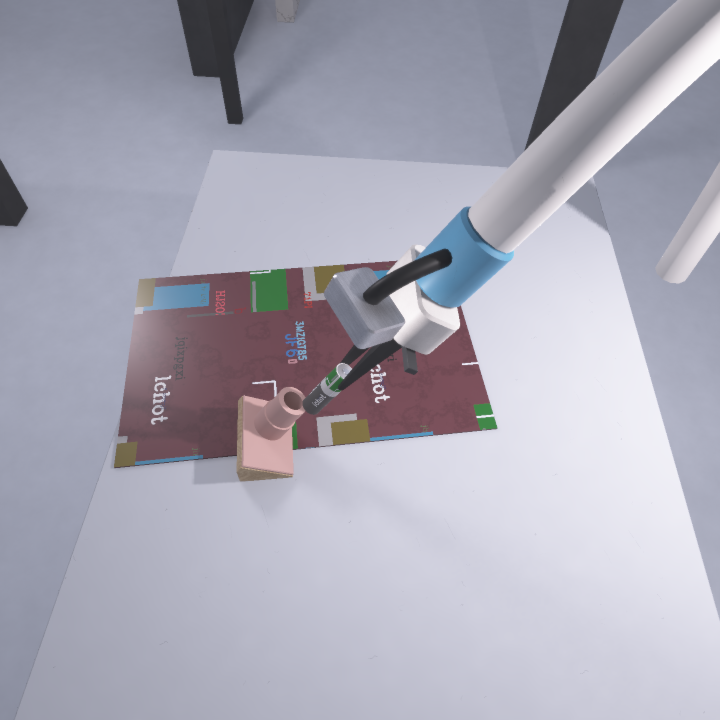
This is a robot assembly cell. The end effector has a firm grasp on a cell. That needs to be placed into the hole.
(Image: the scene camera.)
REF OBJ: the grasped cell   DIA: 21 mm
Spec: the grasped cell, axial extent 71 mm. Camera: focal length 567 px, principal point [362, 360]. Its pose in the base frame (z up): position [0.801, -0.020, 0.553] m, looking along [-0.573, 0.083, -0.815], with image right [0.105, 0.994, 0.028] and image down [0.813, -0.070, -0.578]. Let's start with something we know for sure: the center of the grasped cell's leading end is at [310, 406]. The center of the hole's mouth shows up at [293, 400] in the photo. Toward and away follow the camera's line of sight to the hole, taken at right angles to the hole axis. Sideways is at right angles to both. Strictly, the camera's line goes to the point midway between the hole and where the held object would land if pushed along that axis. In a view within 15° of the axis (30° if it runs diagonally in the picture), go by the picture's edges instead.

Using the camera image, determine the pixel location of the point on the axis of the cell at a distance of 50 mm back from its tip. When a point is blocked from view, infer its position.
[335, 382]

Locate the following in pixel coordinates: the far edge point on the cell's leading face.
[315, 400]

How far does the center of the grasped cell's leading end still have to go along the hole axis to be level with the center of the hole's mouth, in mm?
0.2 mm

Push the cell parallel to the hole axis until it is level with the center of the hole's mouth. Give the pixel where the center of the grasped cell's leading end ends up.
[310, 406]

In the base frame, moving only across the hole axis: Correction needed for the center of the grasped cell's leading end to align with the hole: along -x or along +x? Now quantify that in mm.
-x, 1.7 mm

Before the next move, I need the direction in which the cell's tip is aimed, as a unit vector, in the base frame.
[0.00, -0.52, -0.85]

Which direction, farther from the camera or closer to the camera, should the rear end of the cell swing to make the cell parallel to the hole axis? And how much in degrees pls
0.0°

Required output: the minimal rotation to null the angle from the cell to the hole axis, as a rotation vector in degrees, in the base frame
[0, 0, 0]

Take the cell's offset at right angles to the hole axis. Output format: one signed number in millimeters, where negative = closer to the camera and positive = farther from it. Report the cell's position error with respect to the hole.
11.9

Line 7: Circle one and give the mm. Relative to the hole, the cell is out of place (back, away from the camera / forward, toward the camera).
Back, away from the camera, 11.9 mm
